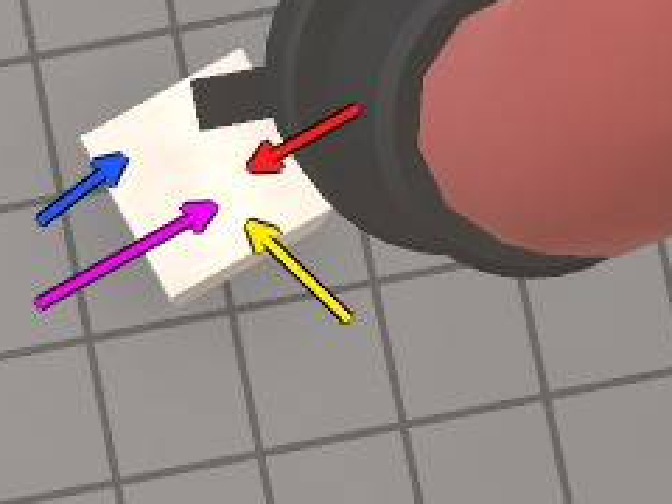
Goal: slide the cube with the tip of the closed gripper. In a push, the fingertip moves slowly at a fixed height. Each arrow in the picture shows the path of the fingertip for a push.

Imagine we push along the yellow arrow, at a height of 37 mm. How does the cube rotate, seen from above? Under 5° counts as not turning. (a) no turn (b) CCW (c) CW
a
